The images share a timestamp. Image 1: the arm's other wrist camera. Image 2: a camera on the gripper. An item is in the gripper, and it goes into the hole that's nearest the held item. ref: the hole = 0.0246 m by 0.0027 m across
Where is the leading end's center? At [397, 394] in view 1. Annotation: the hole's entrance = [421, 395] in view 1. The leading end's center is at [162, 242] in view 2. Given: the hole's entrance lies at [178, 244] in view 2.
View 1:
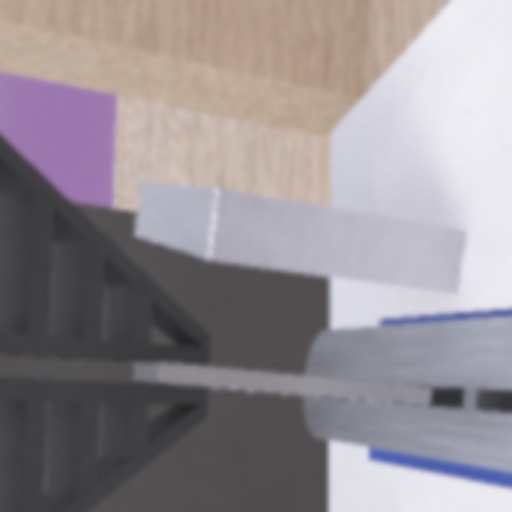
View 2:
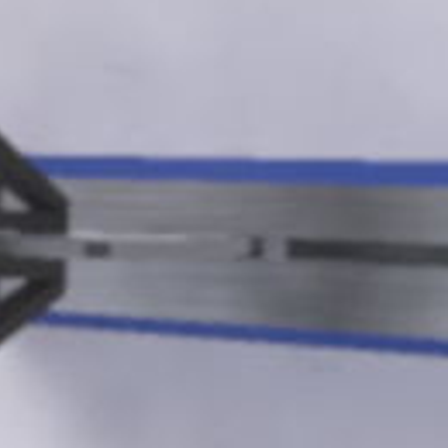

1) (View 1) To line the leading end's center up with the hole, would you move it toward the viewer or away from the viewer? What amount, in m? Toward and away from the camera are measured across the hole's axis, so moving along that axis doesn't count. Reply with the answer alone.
0.0002 m away

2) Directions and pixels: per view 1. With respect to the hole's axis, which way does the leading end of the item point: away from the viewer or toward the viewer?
toward

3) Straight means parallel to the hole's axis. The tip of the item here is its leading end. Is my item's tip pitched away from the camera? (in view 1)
No.

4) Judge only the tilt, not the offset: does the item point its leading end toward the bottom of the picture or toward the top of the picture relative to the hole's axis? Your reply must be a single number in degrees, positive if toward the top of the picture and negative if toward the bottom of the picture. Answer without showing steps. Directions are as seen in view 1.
-0.1

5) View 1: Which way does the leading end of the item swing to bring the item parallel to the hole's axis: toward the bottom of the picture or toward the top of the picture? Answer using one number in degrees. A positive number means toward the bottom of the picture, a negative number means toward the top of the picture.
-0.1

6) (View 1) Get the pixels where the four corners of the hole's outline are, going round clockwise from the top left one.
[385, 383], [465, 387], [463, 409], [383, 402]

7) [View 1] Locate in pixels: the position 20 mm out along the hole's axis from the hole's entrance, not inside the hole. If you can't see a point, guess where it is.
[275, 382]

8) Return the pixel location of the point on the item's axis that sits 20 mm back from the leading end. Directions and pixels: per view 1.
[245, 380]

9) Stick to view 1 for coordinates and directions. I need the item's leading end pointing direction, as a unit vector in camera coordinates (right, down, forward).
[0.91, 0.07, 0.41]

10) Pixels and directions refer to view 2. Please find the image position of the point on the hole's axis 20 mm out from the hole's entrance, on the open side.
[83, 245]

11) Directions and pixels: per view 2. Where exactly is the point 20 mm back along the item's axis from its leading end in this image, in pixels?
[73, 244]

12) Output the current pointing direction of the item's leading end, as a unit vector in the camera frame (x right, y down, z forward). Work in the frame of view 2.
[0.33, -0.06, 0.94]

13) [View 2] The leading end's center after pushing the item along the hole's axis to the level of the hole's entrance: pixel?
[177, 242]

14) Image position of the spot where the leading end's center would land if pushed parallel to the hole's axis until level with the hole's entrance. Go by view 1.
[421, 396]

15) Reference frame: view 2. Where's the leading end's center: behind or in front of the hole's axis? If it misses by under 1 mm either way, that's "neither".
neither
